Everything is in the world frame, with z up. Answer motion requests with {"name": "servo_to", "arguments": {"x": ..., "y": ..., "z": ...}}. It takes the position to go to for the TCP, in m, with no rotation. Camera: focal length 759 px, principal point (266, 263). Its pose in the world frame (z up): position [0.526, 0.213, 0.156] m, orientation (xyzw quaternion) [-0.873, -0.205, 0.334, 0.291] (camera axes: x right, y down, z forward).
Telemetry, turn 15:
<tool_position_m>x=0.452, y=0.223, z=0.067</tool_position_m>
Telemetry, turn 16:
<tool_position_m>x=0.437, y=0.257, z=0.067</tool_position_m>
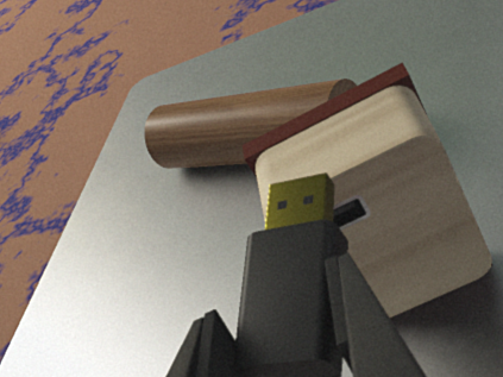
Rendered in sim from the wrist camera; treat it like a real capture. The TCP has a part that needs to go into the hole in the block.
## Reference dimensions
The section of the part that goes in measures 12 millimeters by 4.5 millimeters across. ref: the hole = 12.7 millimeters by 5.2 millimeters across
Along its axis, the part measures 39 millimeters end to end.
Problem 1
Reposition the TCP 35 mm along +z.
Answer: {"name": "servo_to", "arguments": {"x": 0.437, "y": 0.257, "z": 0.102}}

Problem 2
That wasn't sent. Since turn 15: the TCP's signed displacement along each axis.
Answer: x=-0.015, y=0.034, z=0.000

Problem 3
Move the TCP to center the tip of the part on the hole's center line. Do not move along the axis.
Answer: {"name": "servo_to", "arguments": {"x": 0.438, "y": 0.258, "z": 0.048}}
